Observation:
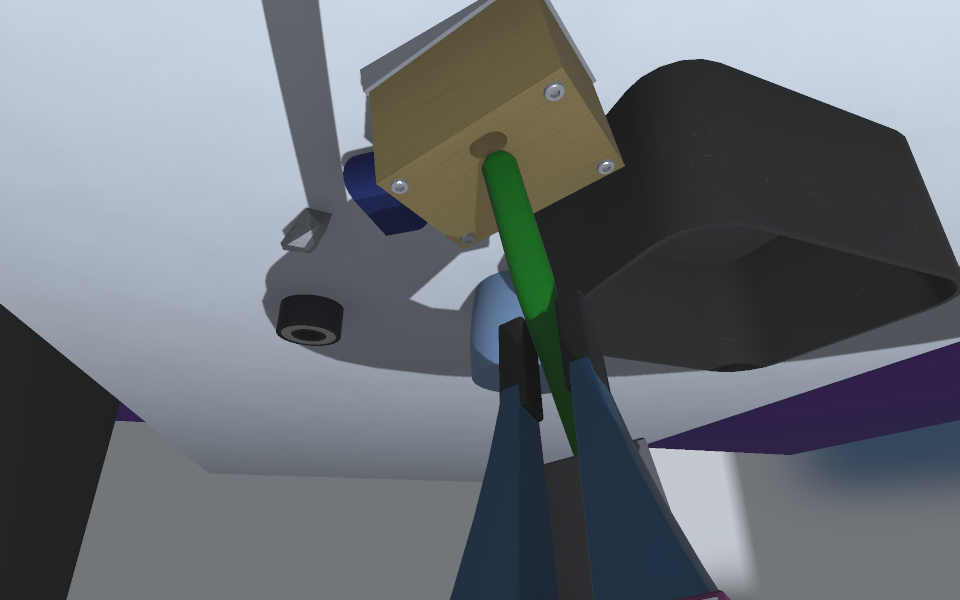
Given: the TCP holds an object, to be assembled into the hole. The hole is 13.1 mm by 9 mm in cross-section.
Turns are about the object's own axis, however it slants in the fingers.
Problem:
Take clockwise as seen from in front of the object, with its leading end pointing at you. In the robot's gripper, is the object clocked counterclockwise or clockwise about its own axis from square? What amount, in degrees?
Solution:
Counterclockwise, 16°

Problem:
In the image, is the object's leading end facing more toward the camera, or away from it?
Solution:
Away

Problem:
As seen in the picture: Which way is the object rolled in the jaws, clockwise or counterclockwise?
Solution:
Clockwise

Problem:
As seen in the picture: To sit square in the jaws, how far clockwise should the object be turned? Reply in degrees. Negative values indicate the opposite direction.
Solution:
-16
